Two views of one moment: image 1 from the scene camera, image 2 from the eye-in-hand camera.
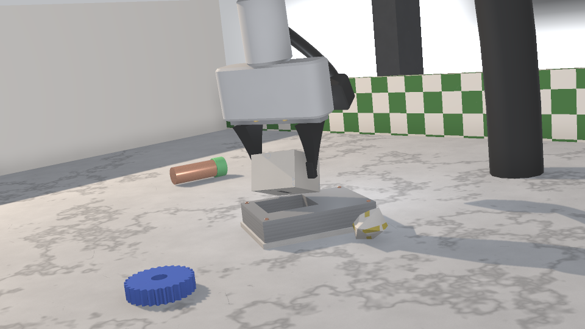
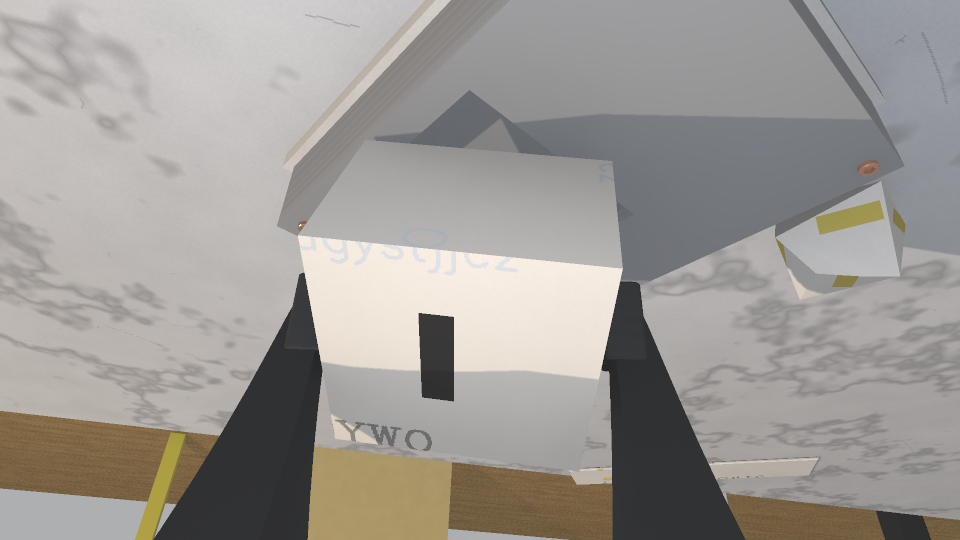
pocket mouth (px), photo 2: (478, 215)
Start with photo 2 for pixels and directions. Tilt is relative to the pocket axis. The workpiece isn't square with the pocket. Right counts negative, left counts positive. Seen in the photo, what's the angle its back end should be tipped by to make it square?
-6°
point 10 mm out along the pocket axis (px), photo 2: (477, 247)
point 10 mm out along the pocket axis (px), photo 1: (284, 194)
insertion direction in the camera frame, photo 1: [0.10, 0.98, 0.18]
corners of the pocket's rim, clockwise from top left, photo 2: (327, 215), (469, 89), (634, 214), (484, 295)
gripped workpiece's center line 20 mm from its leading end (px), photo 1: (285, 172)
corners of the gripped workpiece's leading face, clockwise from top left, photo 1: (251, 191), (295, 187), (320, 191), (278, 195)
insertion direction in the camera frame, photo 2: [0.03, -0.83, 0.56]
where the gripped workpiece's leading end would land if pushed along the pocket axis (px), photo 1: (287, 203)
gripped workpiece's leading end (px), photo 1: (286, 191)
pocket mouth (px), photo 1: (285, 203)
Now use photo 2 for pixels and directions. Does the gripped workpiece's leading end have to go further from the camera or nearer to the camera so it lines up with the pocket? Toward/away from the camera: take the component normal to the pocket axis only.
further
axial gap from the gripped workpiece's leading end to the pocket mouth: 12.3 mm
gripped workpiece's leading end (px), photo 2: (482, 252)
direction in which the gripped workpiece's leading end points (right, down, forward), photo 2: [0.14, -0.59, 0.80]
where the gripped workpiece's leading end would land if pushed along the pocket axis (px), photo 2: (484, 211)
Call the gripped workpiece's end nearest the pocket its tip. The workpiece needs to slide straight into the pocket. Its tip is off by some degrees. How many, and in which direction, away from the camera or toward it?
19 degrees, away from the camera.
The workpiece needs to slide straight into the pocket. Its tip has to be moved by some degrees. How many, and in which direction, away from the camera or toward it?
19 degrees, toward the camera.
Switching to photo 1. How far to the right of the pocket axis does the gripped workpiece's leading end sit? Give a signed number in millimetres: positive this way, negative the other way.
+1.8
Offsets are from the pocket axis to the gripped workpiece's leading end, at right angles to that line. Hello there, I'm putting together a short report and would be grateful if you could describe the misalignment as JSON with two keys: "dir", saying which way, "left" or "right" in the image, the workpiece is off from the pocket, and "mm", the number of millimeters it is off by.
{"dir": "right", "mm": 1.8}
